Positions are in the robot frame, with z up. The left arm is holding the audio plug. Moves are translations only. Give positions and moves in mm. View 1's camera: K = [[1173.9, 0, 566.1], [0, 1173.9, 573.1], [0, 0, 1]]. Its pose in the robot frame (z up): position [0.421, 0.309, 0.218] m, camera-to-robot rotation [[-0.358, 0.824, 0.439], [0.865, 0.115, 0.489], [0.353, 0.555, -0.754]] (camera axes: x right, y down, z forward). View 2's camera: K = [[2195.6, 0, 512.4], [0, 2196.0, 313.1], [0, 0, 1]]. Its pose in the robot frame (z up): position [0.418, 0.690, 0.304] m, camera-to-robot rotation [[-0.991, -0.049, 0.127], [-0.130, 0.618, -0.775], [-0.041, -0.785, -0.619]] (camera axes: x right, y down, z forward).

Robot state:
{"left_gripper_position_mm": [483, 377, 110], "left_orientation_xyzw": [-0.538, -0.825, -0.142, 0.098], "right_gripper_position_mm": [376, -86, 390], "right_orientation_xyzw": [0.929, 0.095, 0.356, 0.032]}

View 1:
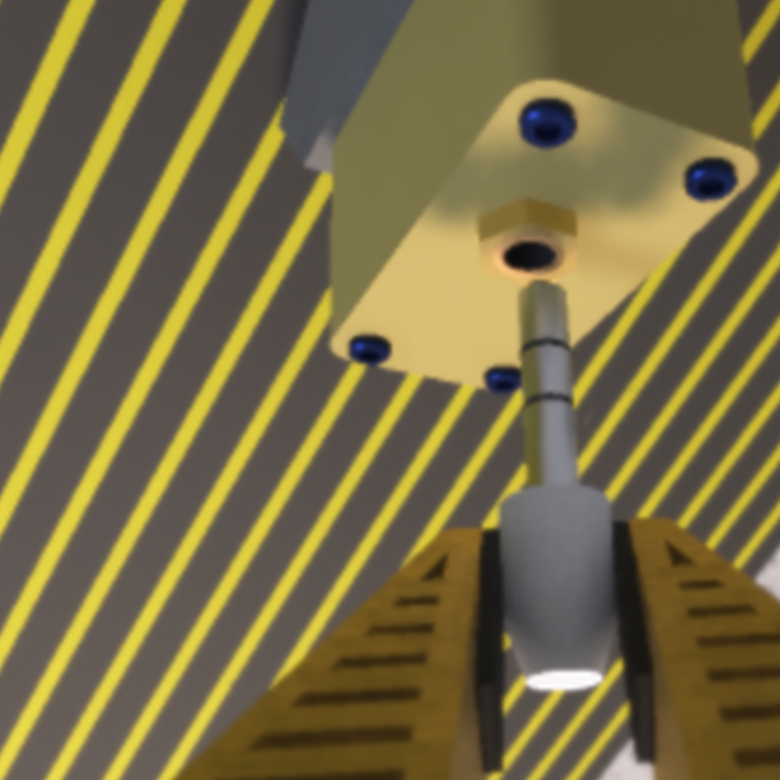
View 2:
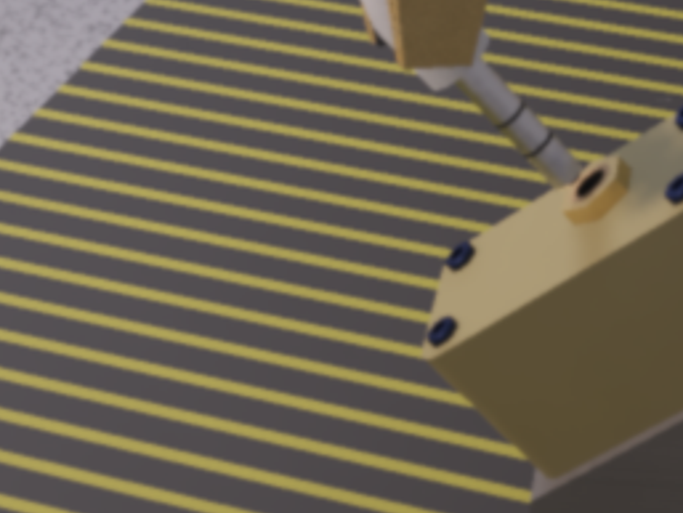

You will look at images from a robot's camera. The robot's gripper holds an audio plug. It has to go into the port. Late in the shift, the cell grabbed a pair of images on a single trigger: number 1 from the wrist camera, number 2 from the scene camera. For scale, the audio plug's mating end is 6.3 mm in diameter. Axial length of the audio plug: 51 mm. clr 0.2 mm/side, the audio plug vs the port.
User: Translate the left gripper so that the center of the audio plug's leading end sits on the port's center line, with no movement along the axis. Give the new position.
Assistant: [482, 375, 111]

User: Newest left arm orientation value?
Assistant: [-0.538, -0.825, -0.142, 0.098]
